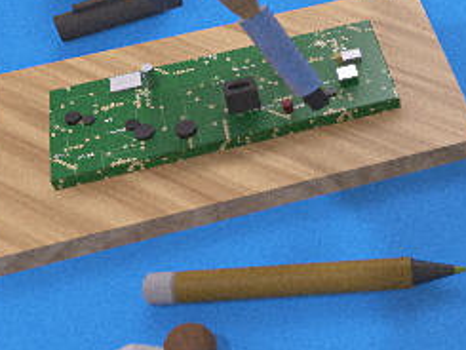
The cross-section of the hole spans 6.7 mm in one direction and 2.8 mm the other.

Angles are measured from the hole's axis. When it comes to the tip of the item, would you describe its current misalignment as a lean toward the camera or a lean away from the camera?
Toward

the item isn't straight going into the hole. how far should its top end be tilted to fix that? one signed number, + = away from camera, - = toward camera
-7.2°

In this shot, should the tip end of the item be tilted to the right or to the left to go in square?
It should be tilted to the left.

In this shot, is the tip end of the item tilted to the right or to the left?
It's tilted to the right.

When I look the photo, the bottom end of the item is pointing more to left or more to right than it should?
right

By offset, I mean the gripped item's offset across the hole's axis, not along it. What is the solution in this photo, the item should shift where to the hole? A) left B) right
A

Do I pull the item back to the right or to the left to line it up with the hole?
left

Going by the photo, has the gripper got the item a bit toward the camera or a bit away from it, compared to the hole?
A bit toward the camera, 19.5 mm.

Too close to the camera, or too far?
Too close.

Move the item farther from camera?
Yes
